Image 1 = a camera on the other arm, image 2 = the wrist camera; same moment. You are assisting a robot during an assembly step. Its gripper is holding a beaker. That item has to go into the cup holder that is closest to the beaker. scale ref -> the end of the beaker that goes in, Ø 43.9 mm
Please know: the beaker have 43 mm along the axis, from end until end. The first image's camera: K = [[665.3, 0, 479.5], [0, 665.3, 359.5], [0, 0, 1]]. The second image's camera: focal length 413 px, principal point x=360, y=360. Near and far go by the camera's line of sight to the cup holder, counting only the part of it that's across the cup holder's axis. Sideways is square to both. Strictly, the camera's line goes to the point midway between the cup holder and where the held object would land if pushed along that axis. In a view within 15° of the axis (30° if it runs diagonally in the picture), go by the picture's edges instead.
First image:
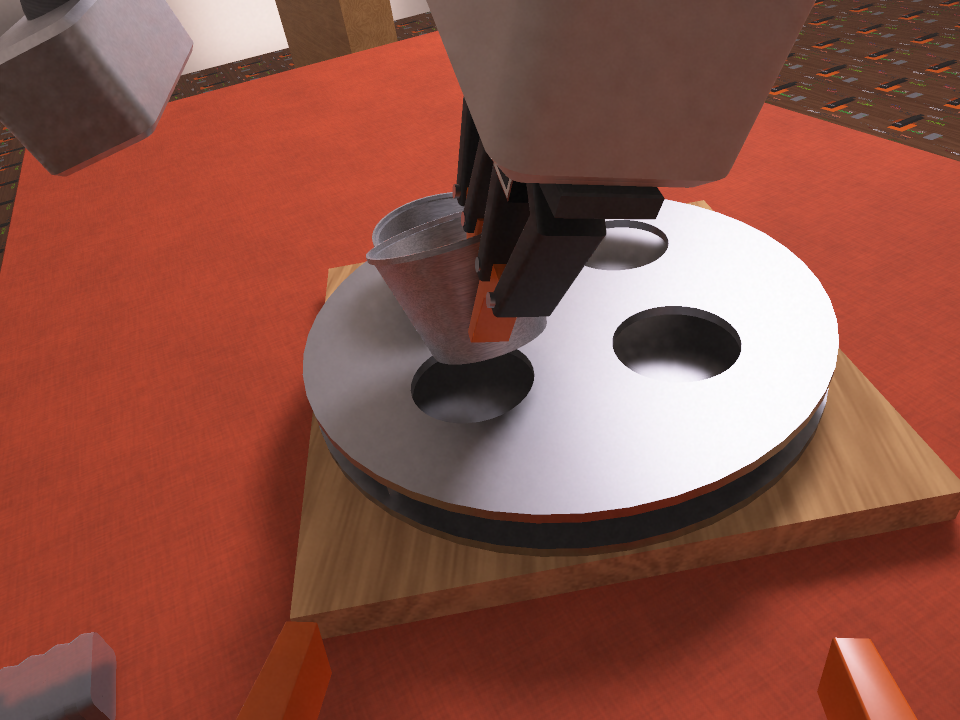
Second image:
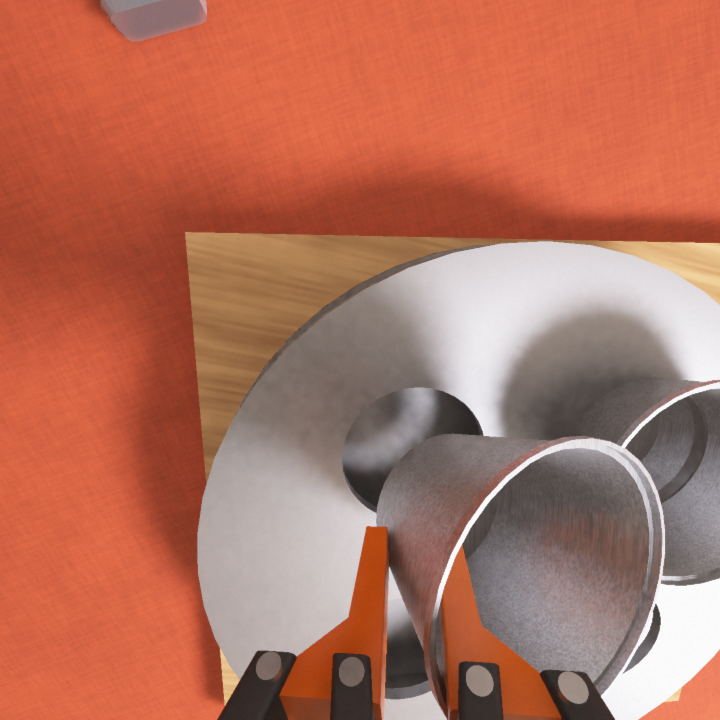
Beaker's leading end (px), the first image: x=489, y=337
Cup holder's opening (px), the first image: x=472, y=379
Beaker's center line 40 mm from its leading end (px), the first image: x=457, y=235
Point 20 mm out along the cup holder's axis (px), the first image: x=464, y=337
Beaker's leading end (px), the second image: x=442, y=505
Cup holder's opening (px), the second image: x=414, y=456
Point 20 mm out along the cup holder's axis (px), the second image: x=430, y=490
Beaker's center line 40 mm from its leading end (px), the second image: x=552, y=585
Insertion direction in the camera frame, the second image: [-0.09, -0.24, 0.97]
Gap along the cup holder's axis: 13.4 mm
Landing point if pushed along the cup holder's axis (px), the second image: x=430, y=481
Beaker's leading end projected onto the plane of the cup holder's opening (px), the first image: x=494, y=365
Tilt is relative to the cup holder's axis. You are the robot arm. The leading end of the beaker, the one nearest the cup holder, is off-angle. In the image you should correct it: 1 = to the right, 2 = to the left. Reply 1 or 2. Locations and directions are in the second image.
1
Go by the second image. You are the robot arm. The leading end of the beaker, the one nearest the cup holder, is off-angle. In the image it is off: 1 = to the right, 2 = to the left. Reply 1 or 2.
2
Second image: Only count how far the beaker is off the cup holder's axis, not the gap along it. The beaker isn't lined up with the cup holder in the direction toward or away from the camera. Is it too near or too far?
Too far
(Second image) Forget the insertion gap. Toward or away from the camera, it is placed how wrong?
Too far away from the camera
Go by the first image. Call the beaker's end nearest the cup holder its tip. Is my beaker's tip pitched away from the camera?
No.
